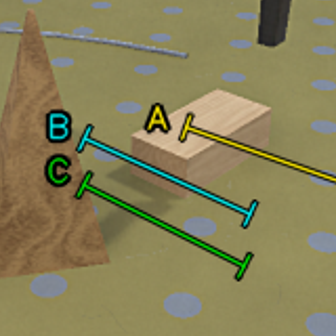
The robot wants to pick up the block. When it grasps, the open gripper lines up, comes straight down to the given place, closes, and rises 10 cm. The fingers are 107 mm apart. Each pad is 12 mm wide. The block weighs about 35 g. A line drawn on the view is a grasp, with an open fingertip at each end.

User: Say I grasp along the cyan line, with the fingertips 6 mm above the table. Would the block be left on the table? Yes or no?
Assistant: No
